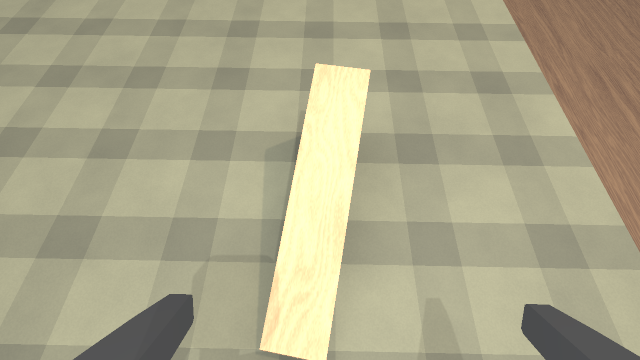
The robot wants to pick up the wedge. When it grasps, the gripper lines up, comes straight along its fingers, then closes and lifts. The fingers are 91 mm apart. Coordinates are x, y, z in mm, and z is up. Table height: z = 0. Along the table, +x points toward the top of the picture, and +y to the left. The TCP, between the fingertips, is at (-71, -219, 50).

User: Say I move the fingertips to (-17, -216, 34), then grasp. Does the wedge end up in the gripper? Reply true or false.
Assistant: false

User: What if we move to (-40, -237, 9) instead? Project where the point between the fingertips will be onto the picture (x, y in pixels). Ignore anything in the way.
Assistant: (385, 258)

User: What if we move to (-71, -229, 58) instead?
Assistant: (399, 304)

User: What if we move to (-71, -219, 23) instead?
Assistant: (349, 329)
